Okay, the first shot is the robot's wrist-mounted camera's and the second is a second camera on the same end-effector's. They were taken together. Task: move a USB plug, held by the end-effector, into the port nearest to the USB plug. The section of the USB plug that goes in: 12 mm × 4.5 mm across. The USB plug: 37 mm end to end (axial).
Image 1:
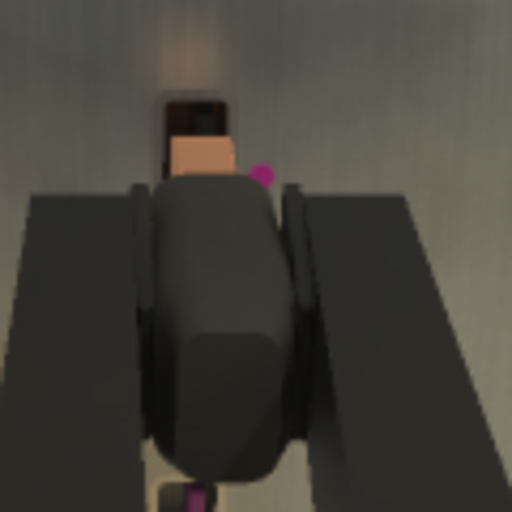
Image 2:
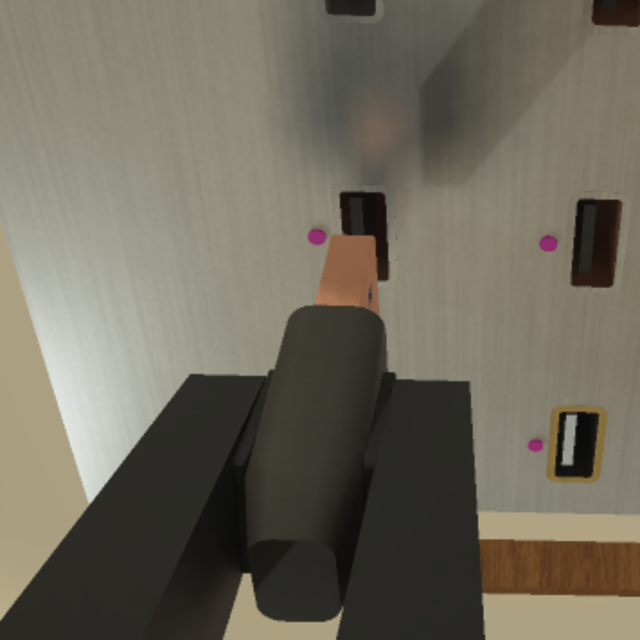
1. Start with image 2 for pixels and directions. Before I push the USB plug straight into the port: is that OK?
Yes. It's lined up and straight, so guide it straight in.
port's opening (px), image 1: (194, 175)
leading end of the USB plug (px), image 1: (199, 209)
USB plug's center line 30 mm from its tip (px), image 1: (222, 365)
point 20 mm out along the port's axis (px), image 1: (208, 267)
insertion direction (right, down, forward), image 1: [0.00, -0.38, 0.92]
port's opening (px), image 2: (365, 237)
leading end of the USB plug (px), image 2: (356, 278)
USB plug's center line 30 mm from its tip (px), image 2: (309, 510)
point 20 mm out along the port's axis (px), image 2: (339, 364)
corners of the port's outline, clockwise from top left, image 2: (338, 190), (385, 192), (389, 281), (345, 279)
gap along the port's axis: 7 mm
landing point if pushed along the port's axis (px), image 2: (365, 236)
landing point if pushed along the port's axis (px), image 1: (194, 177)
